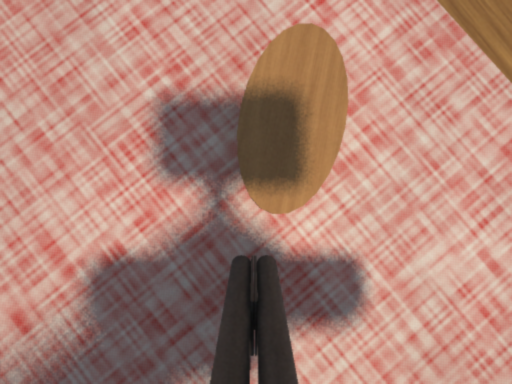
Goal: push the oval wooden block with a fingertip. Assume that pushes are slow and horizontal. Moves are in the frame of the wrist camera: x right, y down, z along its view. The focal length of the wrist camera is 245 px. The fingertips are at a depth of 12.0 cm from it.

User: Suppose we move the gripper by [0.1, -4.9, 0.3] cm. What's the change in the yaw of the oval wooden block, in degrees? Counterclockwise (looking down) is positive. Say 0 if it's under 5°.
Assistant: -7

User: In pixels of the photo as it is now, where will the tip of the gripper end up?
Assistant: [256, 176]

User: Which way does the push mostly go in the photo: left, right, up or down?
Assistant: up

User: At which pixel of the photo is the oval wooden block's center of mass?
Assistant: [290, 122]

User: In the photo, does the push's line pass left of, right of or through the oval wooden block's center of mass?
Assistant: Left of it

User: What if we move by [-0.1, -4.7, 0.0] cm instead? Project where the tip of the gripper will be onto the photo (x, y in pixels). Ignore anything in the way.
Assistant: [251, 180]

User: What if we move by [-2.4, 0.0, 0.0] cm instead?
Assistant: [204, 276]
